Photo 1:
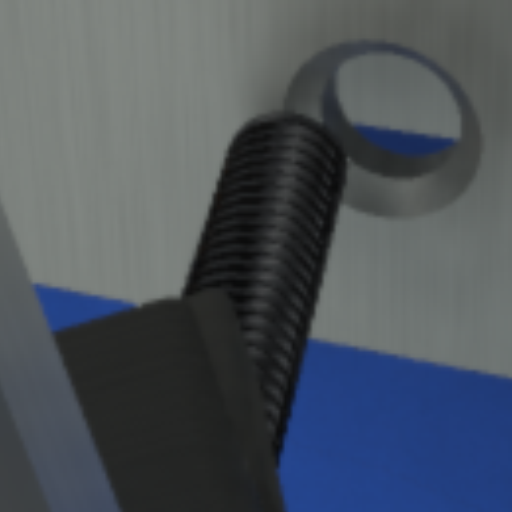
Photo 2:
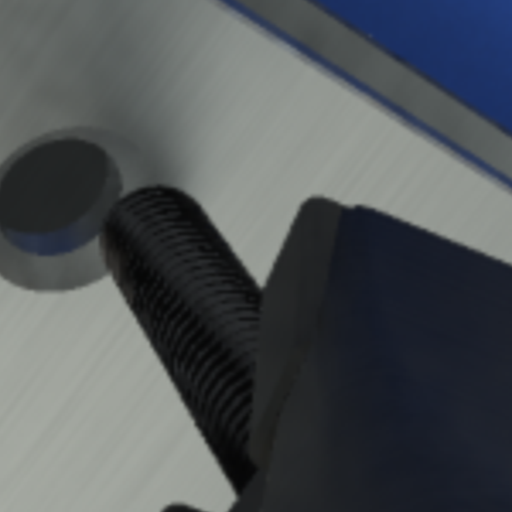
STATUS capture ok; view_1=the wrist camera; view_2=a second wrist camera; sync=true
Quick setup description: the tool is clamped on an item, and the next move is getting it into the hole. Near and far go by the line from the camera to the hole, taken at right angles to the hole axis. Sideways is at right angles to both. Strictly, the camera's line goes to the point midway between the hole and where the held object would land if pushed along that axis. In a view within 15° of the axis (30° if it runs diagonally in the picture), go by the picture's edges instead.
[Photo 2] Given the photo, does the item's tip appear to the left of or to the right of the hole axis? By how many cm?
0.39 cm right
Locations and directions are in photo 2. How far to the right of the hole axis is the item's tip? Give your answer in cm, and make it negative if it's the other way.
+0.39
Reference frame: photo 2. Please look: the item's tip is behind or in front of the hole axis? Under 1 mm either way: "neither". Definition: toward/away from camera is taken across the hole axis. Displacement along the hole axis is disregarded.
behind
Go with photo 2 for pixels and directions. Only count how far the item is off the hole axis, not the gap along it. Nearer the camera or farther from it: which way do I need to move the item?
Nearer the camera.
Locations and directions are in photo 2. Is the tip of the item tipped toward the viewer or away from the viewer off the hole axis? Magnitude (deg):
11° away
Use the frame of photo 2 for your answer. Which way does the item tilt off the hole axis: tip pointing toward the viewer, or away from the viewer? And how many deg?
11° away
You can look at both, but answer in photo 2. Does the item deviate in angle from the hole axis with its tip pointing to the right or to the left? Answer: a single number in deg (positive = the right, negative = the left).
+1
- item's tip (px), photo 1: (288, 160)
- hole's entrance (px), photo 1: (380, 131)
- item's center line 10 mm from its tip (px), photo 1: (262, 253)
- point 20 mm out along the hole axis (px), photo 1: (269, 304)
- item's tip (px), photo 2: (153, 235)
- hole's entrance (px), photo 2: (68, 211)
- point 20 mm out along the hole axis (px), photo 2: (174, 372)
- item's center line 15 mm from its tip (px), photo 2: (211, 325)
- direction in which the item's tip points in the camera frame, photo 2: [-0.32, -0.42, 0.85]
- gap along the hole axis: 0.21 cm
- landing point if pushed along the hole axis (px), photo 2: (142, 220)
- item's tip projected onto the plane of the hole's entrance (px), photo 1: (299, 143)
